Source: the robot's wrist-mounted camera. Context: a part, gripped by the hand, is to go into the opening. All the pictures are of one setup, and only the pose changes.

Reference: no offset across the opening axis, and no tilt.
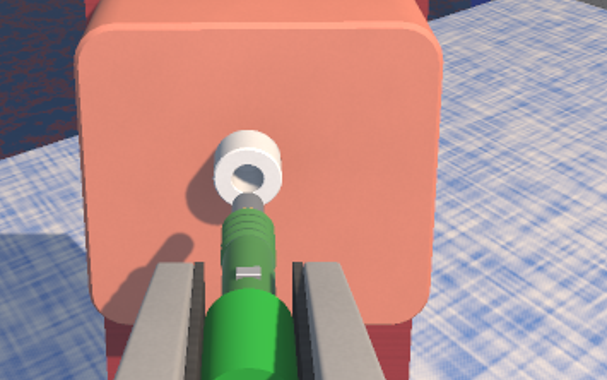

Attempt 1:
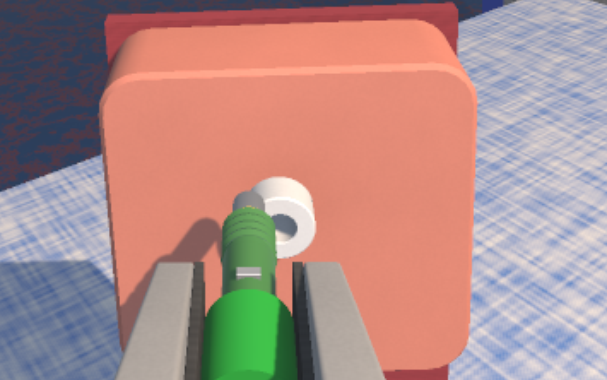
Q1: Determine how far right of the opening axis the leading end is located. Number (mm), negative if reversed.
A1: -6.7
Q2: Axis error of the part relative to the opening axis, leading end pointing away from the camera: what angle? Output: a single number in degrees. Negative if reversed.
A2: -1
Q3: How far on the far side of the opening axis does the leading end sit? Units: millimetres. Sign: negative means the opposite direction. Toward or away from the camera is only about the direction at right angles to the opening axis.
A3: -8.7
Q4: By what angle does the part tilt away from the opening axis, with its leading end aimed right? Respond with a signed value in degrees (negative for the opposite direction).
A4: 0
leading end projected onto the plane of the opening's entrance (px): [248, 195]

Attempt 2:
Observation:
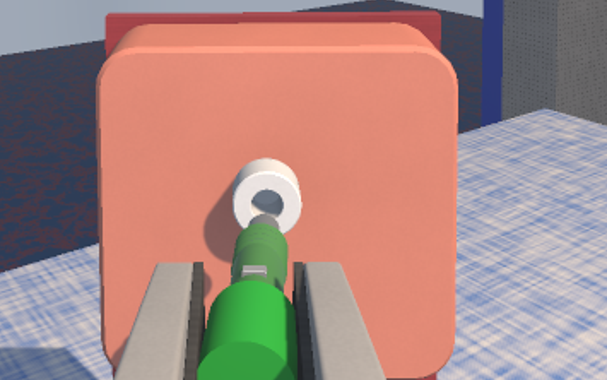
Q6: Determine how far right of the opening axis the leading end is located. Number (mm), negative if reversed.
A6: -0.9
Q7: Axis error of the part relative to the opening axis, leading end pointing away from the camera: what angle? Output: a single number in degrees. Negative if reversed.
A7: 0
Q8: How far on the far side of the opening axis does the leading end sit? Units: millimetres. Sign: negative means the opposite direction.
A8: 1.2
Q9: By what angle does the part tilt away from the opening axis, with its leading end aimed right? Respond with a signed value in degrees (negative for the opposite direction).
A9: 4
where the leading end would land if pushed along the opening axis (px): [263, 211]

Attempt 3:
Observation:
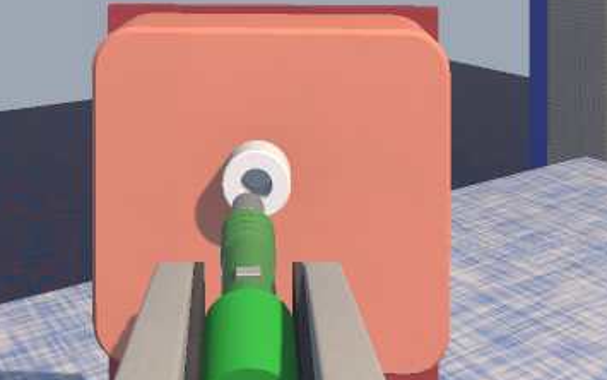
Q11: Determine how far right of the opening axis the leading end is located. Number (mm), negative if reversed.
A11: -1.2
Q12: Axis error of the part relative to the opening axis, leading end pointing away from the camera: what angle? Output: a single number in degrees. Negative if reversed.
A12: -14
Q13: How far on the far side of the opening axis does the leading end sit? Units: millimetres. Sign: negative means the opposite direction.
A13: 1.3
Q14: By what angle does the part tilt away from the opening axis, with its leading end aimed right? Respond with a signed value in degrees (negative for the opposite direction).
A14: -5
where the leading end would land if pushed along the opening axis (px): [250, 190]

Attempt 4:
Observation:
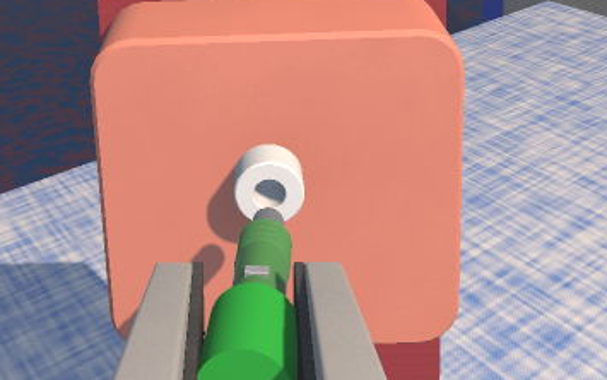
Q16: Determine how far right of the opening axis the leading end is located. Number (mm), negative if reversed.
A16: -0.5
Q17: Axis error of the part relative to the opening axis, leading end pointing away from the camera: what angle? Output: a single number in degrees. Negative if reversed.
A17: 5
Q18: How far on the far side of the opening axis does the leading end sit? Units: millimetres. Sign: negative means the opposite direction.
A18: 2.2
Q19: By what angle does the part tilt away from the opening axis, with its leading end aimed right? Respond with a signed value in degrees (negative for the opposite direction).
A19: 5
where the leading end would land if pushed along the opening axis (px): [267, 203]

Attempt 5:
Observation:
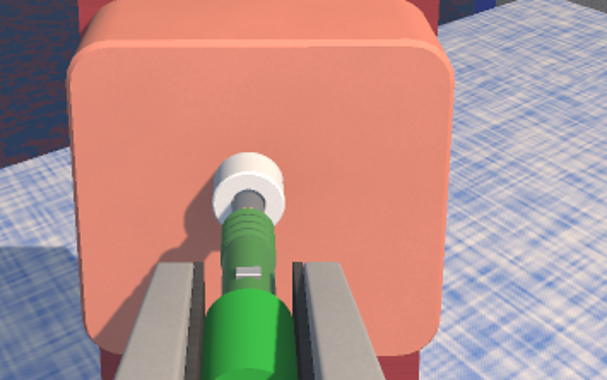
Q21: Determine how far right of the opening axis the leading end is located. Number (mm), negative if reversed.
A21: -0.1
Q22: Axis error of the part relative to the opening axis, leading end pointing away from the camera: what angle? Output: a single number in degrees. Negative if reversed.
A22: 0
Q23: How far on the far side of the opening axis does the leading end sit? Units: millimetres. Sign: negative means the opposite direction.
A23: 0.0
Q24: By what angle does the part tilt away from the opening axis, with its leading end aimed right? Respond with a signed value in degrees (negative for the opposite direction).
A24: 0
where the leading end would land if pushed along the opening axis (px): [247, 205]

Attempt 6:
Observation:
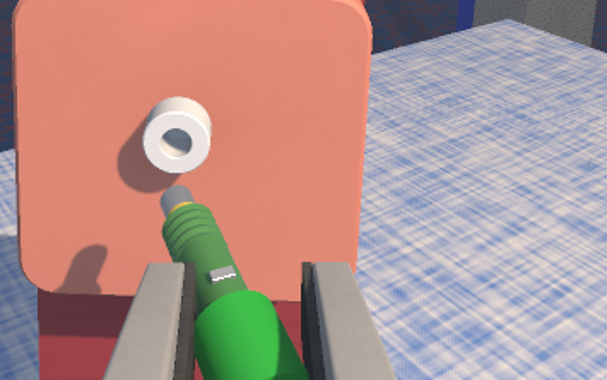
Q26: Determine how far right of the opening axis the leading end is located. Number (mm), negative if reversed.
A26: 1.6
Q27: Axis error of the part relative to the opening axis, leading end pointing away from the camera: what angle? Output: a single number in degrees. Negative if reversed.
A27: -5
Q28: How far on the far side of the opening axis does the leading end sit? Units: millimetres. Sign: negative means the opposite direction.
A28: 3.7
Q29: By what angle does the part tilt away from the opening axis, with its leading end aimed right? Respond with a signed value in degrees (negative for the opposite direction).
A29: -22
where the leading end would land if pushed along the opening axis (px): [180, 159]

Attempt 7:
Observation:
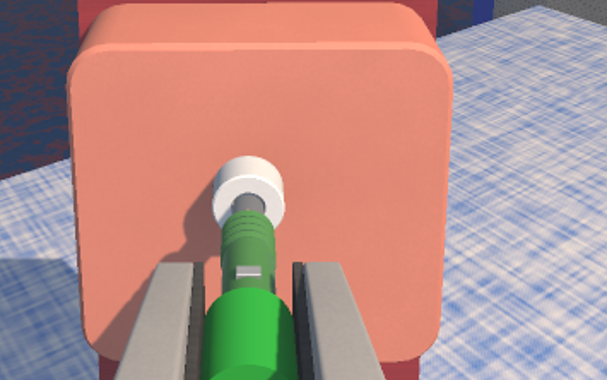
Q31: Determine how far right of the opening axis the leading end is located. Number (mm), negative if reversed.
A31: -0.1
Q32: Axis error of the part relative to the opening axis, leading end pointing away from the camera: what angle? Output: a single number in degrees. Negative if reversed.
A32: 0
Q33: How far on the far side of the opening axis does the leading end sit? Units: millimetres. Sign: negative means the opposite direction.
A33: -0.1
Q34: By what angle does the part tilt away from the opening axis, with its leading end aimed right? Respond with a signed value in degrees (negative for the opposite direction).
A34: 0
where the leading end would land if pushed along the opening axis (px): [247, 208]
